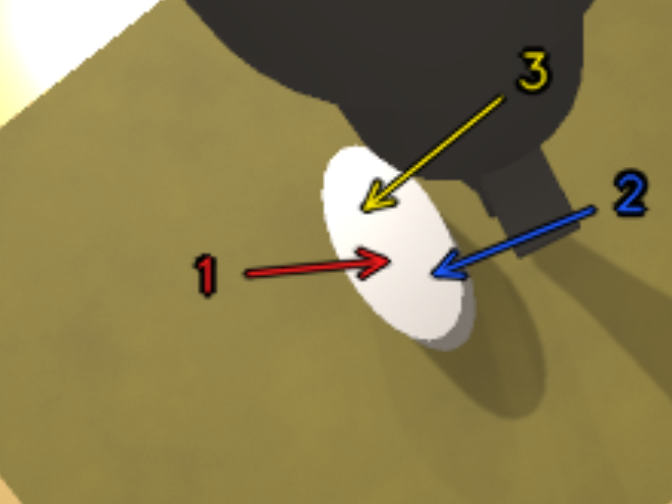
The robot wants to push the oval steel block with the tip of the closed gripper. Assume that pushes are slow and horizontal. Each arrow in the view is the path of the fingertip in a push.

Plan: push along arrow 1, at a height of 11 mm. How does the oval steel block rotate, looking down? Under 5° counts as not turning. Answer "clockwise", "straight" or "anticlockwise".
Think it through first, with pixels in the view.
The push goes from (248, 273) to (384, 261).
In the view, it goes mostly right.
The center of mass is at (403, 253). Projected to the push's height, it's at (407, 258).
The push's line passes through the center of mass.
Pushing right, through the center of mass, slides it with almost no turn.
Answer: straight
